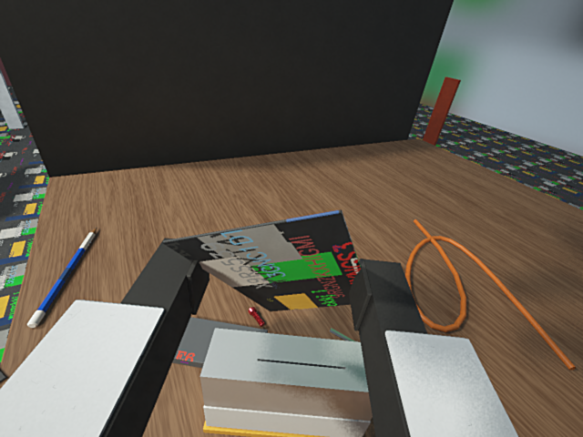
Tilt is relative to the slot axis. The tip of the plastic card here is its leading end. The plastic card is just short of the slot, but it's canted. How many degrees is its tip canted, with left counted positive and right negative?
-17.0°
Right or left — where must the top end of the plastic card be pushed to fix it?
It must be pushed to the right.
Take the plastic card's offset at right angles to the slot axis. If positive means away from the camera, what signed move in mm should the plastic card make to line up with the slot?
-2.4 mm
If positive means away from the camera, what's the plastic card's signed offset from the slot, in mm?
+2.4 mm
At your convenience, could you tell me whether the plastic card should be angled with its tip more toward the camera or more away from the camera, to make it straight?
Toward
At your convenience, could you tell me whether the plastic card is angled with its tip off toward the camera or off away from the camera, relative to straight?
Away
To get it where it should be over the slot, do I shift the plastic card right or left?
left
